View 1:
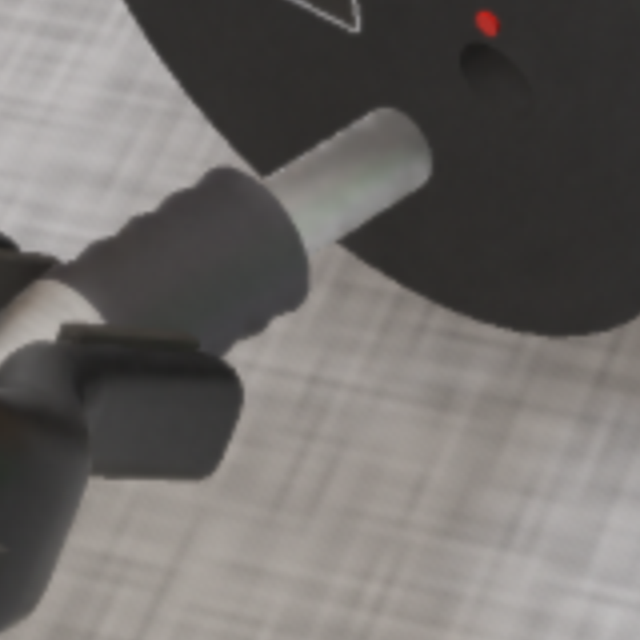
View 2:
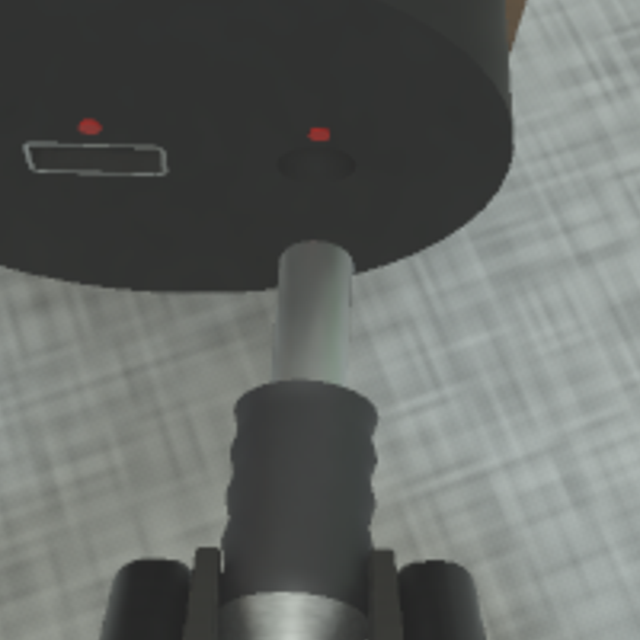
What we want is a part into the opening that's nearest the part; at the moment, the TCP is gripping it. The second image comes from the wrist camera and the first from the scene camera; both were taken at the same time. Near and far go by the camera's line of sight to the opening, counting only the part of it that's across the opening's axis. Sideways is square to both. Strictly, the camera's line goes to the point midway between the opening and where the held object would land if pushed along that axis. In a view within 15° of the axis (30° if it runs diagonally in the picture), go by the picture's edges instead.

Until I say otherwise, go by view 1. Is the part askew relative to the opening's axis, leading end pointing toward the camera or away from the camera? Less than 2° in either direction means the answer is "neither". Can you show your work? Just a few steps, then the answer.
If it were straight, the part would be seen about 61° from end-on
It's seen about 56° from end-on
Its back end leans 61 - 56 = 5° toward the camera, so its leading end points away from the camera
Answer: Away

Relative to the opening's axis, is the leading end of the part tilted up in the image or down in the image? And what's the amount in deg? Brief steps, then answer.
Leading end at [401, 145]
20 mm back along its center line: [216, 262]
If it were straight, that would be at [230, 301]
The difference has a component of 37.8 px up in the image
At about 13.22 px/mm, that's 37.8 / 13.22 = 2.9 mm
Its back end leans asin(2.9 / 20) = 8° that way, so its leading end points down in the image
Answer: 8° down

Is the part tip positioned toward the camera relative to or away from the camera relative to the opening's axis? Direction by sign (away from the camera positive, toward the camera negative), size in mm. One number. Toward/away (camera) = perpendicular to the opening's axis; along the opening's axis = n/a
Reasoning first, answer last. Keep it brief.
View 1: leading end at [401, 145], opening at [497, 82]
View 2: leading end at [316, 260], opening at [316, 165]
Let g be the gap along the axis, d the offset away from view 1's camera, and s the offset downward in view 1
s ≈ -1.4 mm
In view 1 it looks 8.9 mm out along the axis: 0.86 g + 0.5 d = 8.9
In view 2 it looks 0.1 mm across the axis (right is positive): -0.62 d + 0.79 s = 0.1
Solving: g = 11.5 mm, d = -1.9 mm
Answer: -1.9
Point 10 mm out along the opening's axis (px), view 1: [416, 156]
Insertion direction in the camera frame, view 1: [0.66, -0.58, 0.48]
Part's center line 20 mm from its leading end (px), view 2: [303, 455]
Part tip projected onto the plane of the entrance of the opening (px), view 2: [317, 154]
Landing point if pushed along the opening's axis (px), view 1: [494, 61]
